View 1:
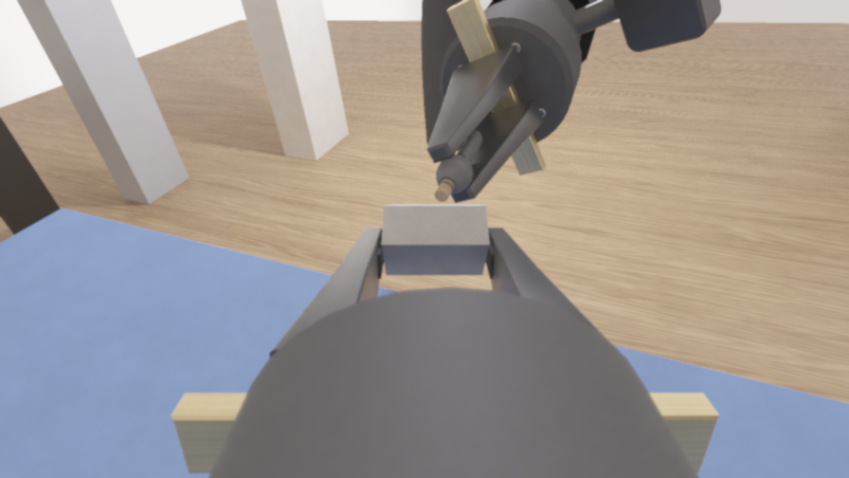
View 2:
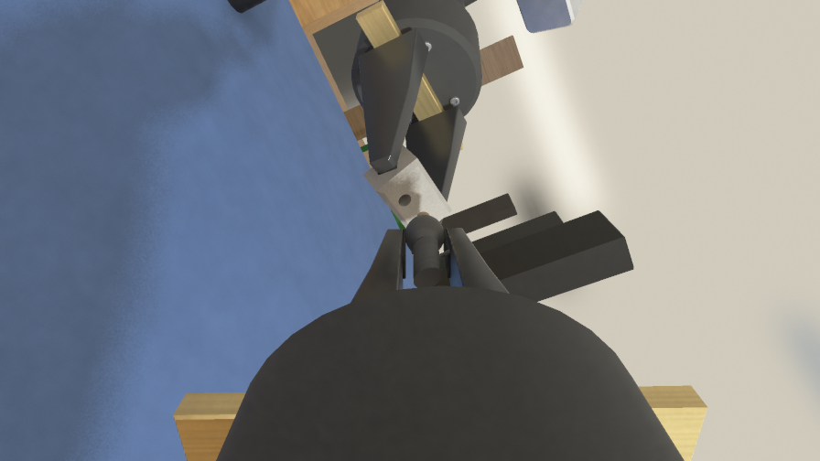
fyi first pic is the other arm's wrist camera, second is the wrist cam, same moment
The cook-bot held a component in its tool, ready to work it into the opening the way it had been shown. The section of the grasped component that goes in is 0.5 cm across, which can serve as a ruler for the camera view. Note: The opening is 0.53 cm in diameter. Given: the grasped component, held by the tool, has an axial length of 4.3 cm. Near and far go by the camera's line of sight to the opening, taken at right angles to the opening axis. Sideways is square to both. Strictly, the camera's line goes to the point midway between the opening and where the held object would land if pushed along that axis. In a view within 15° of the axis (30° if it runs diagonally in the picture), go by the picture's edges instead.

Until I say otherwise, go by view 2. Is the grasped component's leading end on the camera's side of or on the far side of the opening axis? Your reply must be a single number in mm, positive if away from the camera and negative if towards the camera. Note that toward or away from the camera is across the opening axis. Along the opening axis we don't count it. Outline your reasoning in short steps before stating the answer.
View 2: tip at (423, 217), opening at (404, 200)
View 1: tip at (440, 196), opening at (450, 224)
Let g be the gap along the axis, d the offset away from view 2's camera, and s the offset to the right in view 2
s ≈ 0.8 mm
In view 2 it looks 9.2 mm out along the axis: 0.62 g + 0.78 d = 9.2
In view 1 it looks -2.8 mm across the axis (right is positive): -0.99 d + 0.13 s = -2.8
Solving: g = 11.1 mm, d = 2.9 mm
Answer: 2.9

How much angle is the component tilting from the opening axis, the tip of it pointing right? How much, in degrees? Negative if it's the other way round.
14

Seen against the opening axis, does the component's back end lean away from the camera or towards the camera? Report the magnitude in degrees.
Towards, 23°
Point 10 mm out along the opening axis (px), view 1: (449, 200)
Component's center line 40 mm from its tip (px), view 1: (473, 142)
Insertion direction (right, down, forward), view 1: [0.00, 0.83, -0.55]
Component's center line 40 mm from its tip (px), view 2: (427, 272)
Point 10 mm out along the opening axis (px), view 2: (416, 213)
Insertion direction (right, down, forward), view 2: [-0.42, -0.49, 0.76]
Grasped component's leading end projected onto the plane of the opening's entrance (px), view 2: (410, 203)
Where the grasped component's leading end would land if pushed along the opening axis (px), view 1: (441, 223)
